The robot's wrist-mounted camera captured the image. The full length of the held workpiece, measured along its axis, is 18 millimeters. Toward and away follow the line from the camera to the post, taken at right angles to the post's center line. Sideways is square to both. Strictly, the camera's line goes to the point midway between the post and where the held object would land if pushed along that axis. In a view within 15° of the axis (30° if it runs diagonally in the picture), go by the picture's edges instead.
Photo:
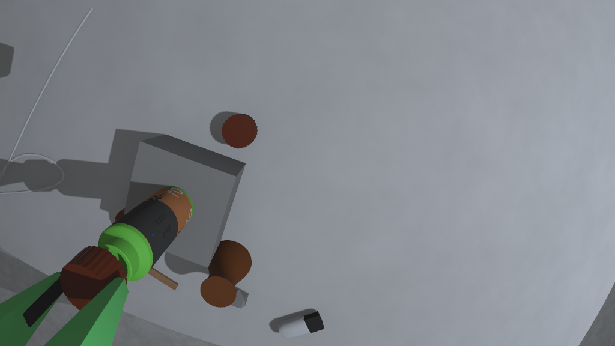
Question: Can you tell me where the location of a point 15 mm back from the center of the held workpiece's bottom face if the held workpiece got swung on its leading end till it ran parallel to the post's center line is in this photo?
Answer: (87, 286)
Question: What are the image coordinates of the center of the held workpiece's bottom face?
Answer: (102, 271)
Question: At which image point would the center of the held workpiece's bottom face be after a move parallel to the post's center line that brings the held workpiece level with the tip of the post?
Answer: (108, 265)
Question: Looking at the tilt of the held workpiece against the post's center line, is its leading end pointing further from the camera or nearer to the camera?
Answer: nearer
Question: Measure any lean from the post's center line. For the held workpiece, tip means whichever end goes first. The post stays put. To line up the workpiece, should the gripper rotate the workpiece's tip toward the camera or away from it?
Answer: Rotate the tip 3.4° away from the camera.
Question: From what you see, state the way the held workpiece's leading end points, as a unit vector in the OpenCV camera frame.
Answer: [-0.03, -0.26, 0.96]
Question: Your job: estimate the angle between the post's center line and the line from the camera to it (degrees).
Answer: 40.8°
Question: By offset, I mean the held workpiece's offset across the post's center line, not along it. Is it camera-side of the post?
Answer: No.
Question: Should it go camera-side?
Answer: Yes.
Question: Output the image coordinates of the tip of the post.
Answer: (111, 266)
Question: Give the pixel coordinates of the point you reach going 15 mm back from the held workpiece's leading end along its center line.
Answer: (87, 288)
